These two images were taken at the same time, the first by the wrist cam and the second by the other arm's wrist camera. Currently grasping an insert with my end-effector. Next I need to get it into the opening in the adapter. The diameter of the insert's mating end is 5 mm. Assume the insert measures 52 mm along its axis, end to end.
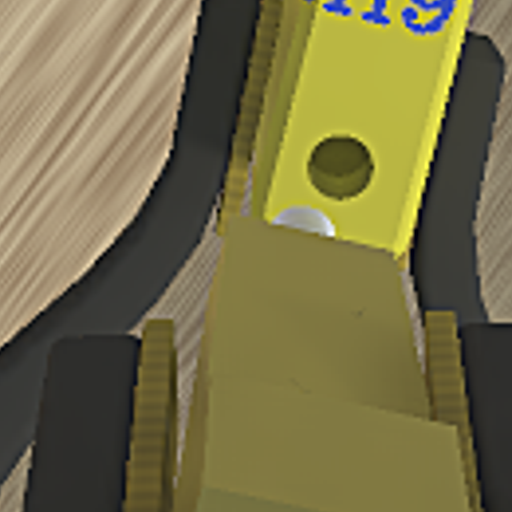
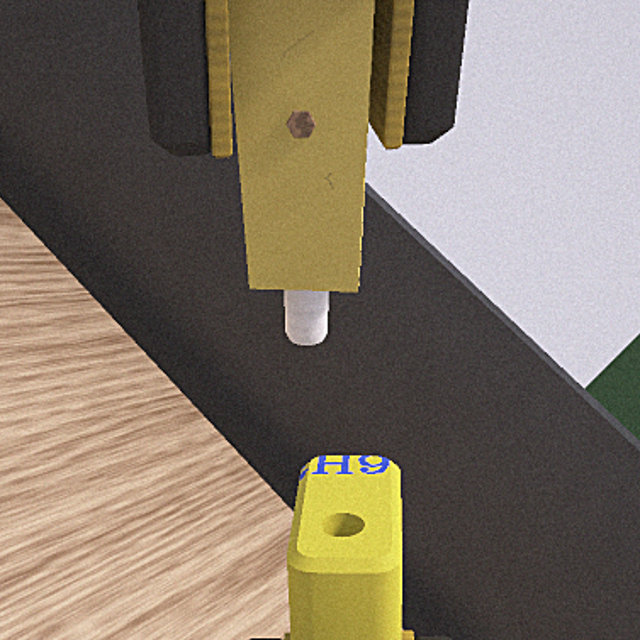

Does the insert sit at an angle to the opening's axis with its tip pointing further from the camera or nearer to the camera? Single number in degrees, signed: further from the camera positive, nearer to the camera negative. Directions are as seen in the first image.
-5

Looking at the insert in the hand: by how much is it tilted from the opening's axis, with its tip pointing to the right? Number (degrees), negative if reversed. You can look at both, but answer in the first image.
0

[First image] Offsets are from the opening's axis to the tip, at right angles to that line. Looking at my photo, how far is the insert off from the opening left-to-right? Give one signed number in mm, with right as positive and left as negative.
-3.4 mm

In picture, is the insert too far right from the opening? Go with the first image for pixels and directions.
No

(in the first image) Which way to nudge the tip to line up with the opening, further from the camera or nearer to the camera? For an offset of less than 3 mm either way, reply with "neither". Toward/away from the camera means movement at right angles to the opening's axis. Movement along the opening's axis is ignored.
neither

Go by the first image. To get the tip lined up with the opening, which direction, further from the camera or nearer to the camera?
Further
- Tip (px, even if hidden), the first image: [300, 232]
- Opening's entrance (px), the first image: [340, 167]
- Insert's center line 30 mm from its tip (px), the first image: [304, 423]
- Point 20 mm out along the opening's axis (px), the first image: [345, 237]
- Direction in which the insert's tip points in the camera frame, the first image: [-0.06, -0.18, 0.98]
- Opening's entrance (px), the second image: [342, 524]
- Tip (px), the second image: [306, 337]
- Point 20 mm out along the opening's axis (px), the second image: [339, 383]
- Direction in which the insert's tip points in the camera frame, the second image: [-0.01, 0.87, 0.50]
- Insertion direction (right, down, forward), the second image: [0.01, 0.91, 0.42]
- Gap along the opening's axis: 25.4 mm
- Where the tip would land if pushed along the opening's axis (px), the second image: [312, 519]
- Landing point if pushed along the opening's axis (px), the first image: [300, 145]
